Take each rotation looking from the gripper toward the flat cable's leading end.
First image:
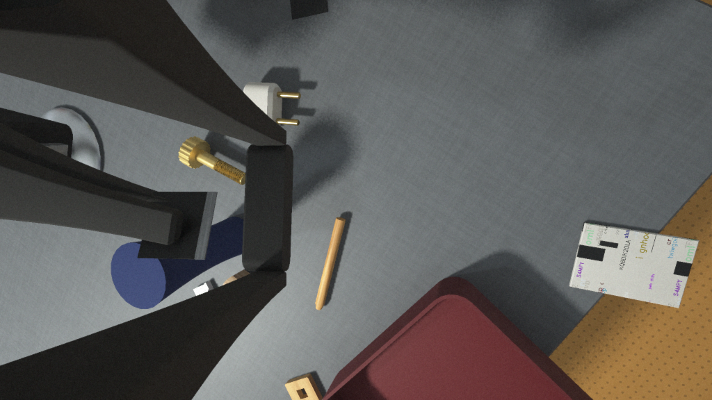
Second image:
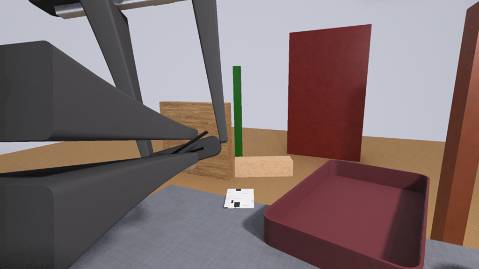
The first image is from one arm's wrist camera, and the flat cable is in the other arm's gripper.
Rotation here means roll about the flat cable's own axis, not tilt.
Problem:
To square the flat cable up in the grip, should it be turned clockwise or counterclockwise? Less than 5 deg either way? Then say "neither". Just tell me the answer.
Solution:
clockwise

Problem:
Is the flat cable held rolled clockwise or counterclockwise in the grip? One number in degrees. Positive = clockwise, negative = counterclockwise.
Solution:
-32.0
